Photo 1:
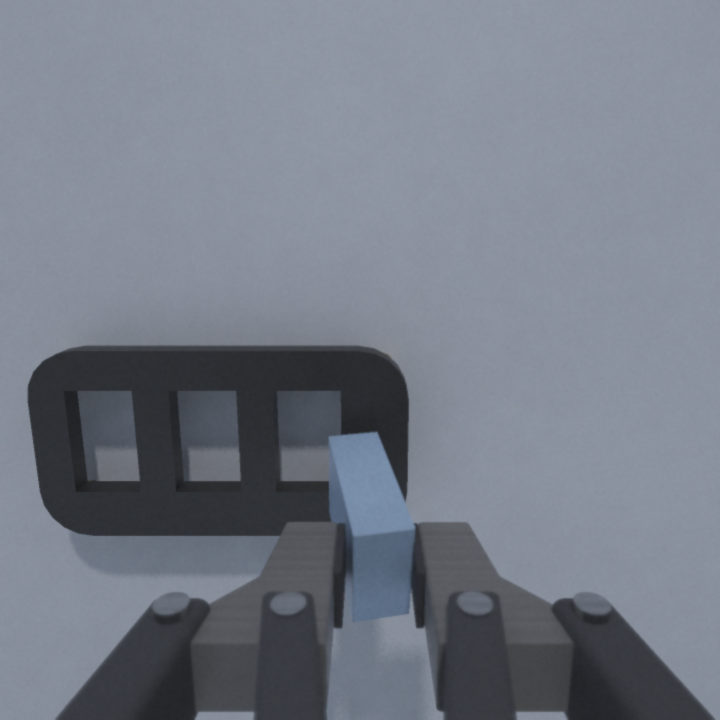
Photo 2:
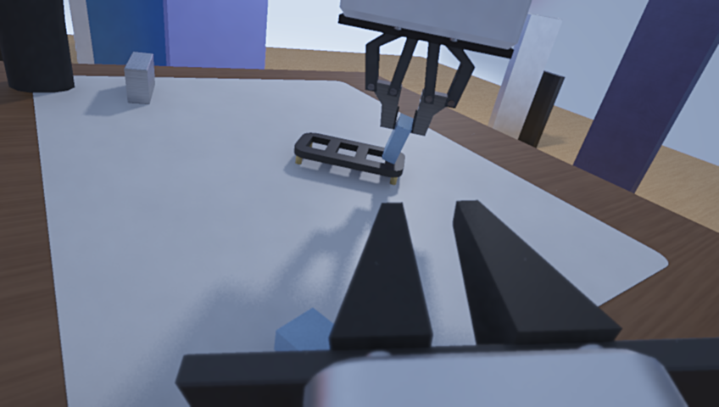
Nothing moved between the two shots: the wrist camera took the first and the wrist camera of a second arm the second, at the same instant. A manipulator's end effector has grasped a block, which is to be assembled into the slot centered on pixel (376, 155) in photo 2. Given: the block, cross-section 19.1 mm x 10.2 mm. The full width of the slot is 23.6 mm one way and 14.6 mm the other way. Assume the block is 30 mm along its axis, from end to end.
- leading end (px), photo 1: (352, 472)
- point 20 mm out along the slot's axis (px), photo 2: (381, 130)

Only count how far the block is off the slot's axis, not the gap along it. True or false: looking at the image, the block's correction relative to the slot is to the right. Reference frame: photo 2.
False

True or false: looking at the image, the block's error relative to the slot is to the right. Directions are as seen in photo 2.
True
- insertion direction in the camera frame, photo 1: [0.00, -0.21, 0.98]
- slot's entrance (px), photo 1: (307, 442)
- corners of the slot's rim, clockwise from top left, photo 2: (368, 147), (386, 151), (384, 163), (365, 158)
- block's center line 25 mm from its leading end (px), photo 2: (403, 127)
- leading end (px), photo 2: (389, 154)
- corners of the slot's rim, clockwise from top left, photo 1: (272, 391), (340, 391), (341, 492), (276, 492)
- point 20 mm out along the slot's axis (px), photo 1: (296, 483)
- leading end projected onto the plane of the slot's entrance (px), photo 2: (388, 160)
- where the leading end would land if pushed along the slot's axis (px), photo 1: (353, 463)
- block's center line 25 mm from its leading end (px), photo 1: (377, 556)
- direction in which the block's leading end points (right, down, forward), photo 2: [-0.33, 0.69, 0.65]

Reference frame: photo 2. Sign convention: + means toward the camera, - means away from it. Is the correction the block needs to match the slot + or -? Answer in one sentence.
The correction is -.

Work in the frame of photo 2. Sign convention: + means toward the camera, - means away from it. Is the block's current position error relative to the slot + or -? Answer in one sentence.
The error is +.

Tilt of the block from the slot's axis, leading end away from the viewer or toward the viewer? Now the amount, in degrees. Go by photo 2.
away, 11 degrees

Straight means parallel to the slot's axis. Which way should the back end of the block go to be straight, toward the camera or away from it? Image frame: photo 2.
Away from the camera, by 11°.
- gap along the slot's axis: 4 mm

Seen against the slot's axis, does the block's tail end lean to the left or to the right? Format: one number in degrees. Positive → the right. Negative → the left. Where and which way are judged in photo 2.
+11

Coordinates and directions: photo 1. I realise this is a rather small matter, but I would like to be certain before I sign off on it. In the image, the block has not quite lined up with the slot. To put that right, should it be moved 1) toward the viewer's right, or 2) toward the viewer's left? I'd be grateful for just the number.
2

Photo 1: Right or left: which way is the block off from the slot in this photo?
It's off to the right.
